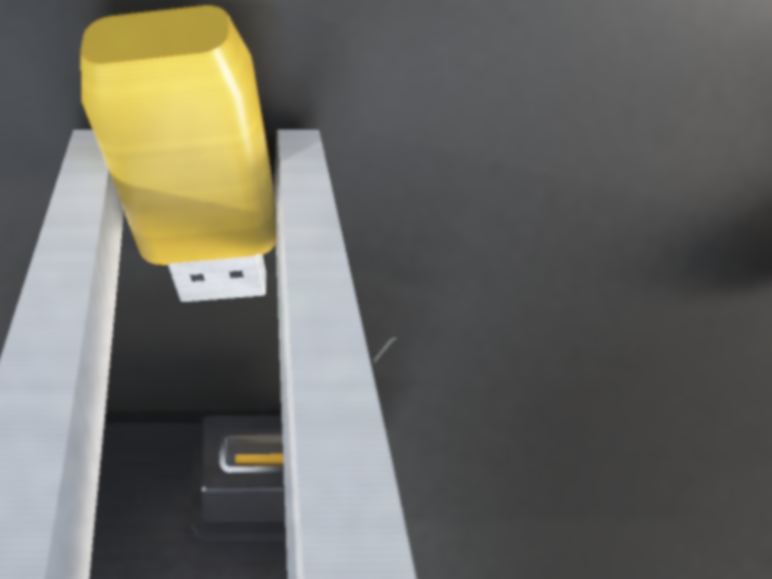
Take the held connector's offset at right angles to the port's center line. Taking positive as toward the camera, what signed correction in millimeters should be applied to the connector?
+11 mm

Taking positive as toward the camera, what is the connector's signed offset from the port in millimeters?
-11 mm

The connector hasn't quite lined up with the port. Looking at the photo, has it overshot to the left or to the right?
It has overshot to the left.

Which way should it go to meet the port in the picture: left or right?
Right

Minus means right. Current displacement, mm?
7 mm

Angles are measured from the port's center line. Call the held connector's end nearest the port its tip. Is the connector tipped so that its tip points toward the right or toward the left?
Its tip points toward the right.
